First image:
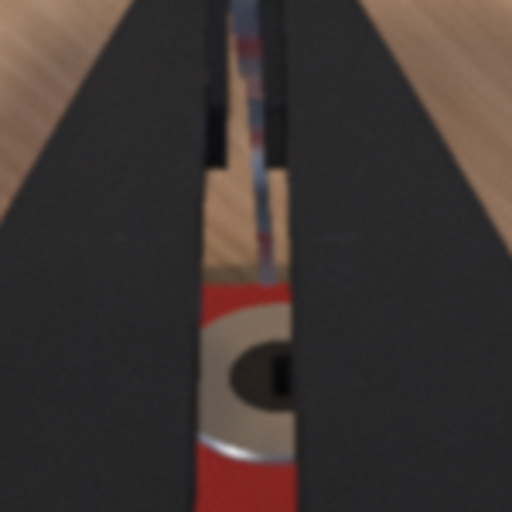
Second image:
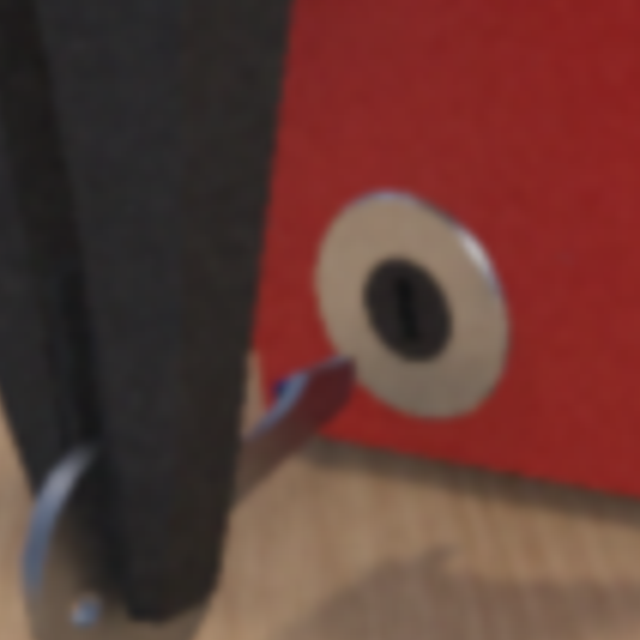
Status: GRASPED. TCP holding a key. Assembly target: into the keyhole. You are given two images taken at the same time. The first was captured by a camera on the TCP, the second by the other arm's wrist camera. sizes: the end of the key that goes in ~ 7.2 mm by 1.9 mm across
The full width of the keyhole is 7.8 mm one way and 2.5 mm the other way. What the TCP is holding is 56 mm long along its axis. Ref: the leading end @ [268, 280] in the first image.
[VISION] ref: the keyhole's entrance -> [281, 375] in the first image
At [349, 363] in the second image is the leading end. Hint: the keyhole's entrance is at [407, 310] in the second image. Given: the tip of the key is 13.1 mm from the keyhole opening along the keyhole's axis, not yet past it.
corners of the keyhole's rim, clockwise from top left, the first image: [271, 354], [291, 353], [292, 397], [272, 397]
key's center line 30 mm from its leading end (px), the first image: [251, 50]
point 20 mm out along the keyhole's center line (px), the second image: [300, 371]
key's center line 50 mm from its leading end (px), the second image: [75, 606]
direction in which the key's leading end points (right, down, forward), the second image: [0.55, -0.58, 0.60]
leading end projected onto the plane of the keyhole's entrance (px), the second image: [418, 323]
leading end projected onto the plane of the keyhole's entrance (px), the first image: [270, 367]
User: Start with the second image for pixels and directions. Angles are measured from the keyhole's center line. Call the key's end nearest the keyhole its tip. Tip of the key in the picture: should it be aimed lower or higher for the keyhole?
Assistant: lower
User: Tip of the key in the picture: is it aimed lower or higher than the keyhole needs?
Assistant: higher
